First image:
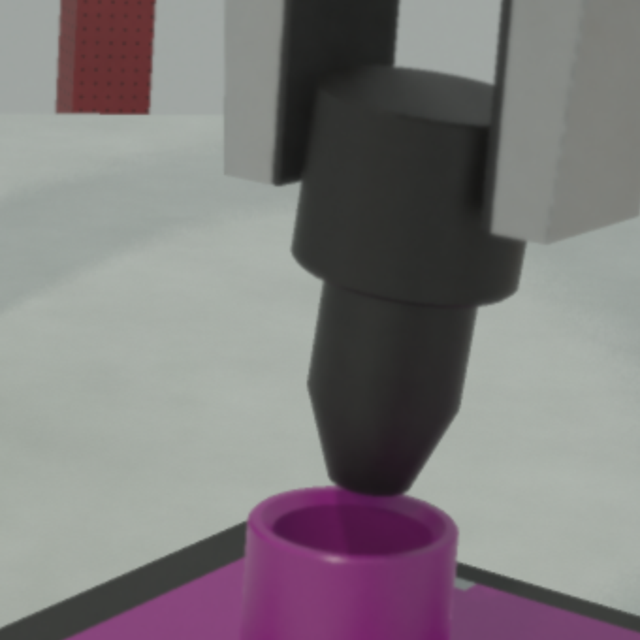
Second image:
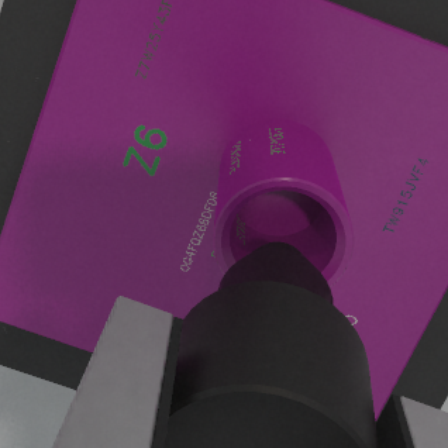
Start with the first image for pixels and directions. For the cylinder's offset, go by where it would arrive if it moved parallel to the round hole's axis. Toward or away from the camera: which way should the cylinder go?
Toward the camera
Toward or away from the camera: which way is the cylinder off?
Away from the camera
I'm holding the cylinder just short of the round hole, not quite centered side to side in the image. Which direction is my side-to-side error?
Rightward.
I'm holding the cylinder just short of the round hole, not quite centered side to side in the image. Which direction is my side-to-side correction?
Leftward.
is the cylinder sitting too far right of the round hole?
yes
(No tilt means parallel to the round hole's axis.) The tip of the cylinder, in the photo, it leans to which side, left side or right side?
left
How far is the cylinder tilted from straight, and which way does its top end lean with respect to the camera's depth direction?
3 degrees, top end toward the camera
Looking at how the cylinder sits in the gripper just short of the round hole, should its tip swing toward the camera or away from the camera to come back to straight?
Its tip should swing 3° toward the camera.
